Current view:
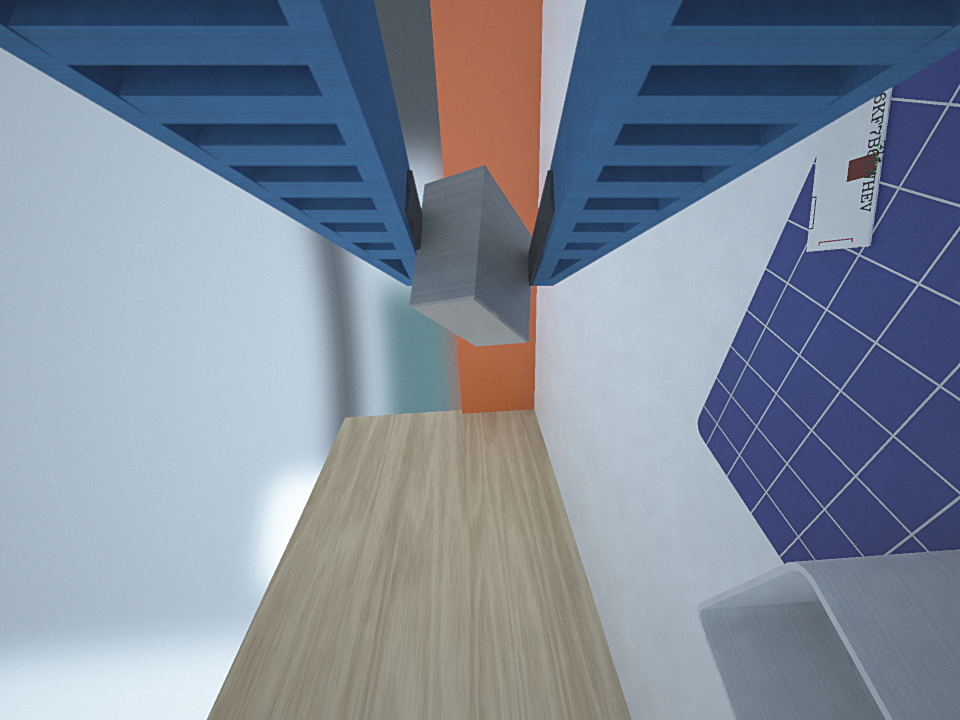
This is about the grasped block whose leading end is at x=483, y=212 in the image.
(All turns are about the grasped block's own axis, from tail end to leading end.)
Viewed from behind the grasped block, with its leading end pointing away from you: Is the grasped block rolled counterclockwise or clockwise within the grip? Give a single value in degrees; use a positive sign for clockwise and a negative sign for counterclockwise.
-27

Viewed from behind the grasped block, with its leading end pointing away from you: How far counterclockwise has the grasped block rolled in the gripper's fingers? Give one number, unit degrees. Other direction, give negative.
27
